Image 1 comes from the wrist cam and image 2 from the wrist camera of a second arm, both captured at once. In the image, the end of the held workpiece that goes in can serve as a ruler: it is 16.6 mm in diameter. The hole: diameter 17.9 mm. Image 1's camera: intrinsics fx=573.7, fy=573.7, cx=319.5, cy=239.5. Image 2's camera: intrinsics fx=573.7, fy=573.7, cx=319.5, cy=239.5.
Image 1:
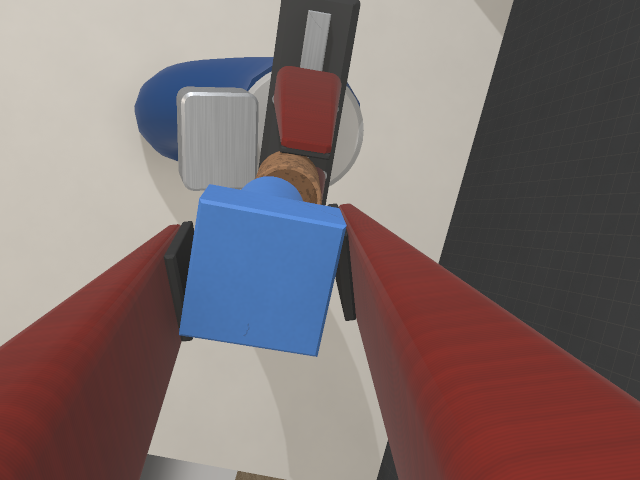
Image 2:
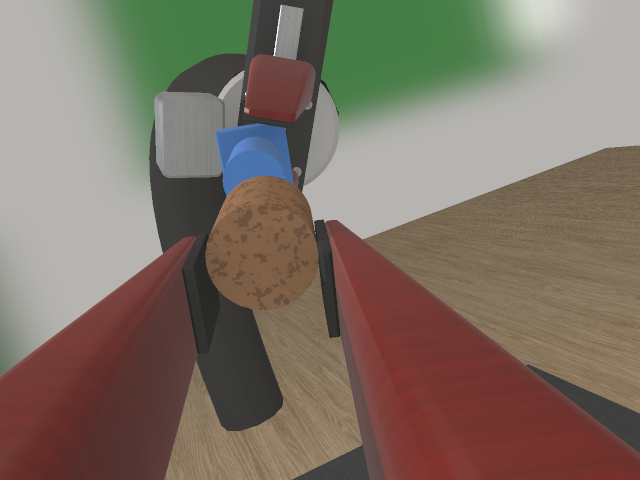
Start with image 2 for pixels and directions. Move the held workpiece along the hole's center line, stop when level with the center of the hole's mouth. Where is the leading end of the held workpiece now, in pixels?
(247, 206)
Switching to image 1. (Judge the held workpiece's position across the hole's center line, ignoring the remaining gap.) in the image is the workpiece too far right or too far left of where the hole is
too far left
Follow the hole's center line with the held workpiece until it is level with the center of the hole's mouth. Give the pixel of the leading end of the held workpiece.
(274, 185)
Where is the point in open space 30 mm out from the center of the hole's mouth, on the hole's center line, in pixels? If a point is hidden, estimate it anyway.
(282, 231)
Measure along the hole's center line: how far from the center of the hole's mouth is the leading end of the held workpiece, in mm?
28 mm
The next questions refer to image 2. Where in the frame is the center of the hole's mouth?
(266, 220)
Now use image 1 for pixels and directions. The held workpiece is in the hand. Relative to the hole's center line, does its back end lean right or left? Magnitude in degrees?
Right, 1°
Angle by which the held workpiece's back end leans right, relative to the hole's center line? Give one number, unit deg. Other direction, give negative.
+1
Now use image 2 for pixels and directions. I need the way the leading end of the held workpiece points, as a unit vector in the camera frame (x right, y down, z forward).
[0.09, 0.27, -0.96]
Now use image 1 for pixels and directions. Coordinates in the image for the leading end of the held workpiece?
(269, 211)
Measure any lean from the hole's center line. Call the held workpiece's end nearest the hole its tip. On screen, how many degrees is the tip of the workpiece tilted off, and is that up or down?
2°, down
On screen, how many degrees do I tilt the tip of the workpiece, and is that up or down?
2°, up
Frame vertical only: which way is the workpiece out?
Toward the top
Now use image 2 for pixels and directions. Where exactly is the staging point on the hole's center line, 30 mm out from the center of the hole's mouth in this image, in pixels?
(269, 191)
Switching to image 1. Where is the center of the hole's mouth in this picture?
(285, 200)
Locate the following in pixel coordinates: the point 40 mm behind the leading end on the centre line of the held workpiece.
(263, 264)
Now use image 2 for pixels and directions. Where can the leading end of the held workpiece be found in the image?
(254, 181)
